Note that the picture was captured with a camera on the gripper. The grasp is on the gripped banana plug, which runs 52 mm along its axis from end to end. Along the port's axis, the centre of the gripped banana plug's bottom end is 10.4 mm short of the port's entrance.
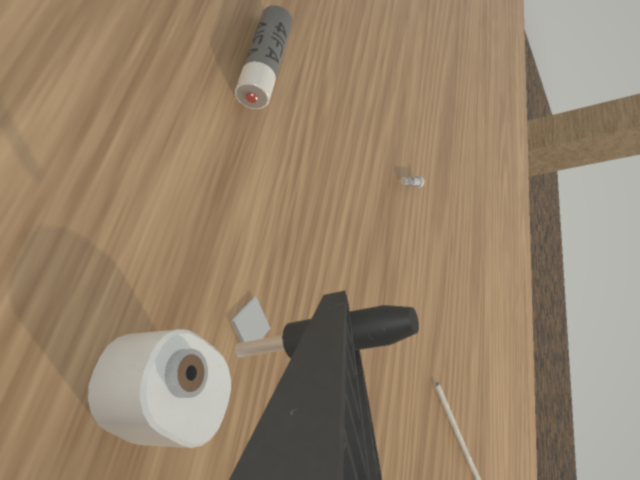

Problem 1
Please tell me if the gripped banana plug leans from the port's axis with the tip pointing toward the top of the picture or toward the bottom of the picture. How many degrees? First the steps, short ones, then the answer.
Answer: Tip at x=237, y=350
50 mm back along its center line: x=404, y=321
If it were straight, that would be at x=401, y=340
The difference has a component of 18.8 px toward the top of the picture
At about 4.27 px/mm, that's 18.8 / 4.27 = 4.4 mm
Its back end leans asin(4.4 / 50) = 5° that way, so its tip points toward the bottom of the picture
Answer: down, 5°
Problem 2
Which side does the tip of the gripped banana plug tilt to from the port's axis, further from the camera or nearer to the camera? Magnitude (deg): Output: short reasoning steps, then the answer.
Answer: Tip at x=237, y=350
50 mm back along its center line: x=404, y=321
If it were straight, that would be at x=401, y=340
The difference has a component of 5.4 px further from the camera
At about 1.73 px/mm, that's 5.4 / 1.73 = 3.1 mm
Its back end leans asin(3.1 / 50) = 4° that way, so its tip points nearer to the camera
Answer: nearer, 4°
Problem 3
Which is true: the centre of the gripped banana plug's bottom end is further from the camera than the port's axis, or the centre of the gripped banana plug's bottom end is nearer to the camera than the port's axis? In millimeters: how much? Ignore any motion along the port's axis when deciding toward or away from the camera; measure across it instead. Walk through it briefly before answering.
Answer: Tip at x=237, y=350, port at x=191, y=373
Gap along the axis ≈ 10.4 mm
Pushed straight in, it lands at x=210, y=352
Its miss has a component of 18.9 px further from the camera
Scale that way ≈ 2.55 px/mm
Offset = 18.9 / 2.55 = 7.4 mm
Answer: further, 7.4 mm
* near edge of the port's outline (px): x=185, y=373
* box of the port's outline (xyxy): [185, 365, 196, 380]
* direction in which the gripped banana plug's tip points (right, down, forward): [-0.88, 0.22, 0.42]
